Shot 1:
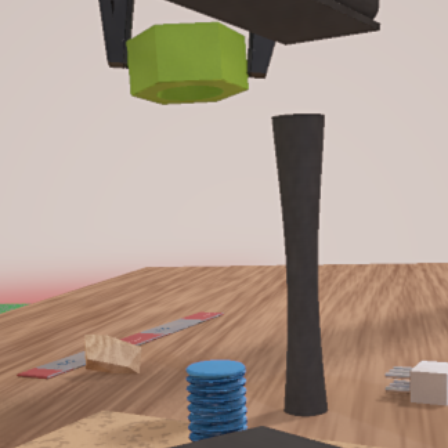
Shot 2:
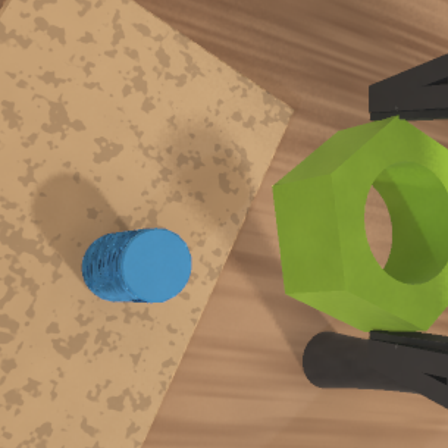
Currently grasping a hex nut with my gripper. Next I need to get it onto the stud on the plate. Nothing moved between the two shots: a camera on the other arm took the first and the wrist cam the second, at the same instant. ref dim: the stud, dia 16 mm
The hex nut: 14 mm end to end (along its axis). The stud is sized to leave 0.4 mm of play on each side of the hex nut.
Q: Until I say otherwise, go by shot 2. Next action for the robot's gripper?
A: Tilt the hex nut's tail end 5 degrees closer to the camera, pivoting on its leading end. Move the hex nut 4 mm down in the image and 1 mm closer to the camera. Then guide it straight on.
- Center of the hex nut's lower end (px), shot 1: (190, 93)
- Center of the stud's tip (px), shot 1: (215, 366)
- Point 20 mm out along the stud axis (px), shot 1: (212, 289)
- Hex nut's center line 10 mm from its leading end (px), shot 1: (187, 53)
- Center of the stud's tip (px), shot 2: (157, 265)
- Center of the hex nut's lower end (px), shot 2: (349, 230)
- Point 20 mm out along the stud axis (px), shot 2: (200, 263)
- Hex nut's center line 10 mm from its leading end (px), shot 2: (394, 224)
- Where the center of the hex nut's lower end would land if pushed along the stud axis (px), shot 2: (159, 246)
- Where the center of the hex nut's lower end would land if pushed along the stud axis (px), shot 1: (201, 366)
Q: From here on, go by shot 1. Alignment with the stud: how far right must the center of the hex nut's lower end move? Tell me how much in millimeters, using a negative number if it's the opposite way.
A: +4
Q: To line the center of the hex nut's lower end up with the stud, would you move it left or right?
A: Right
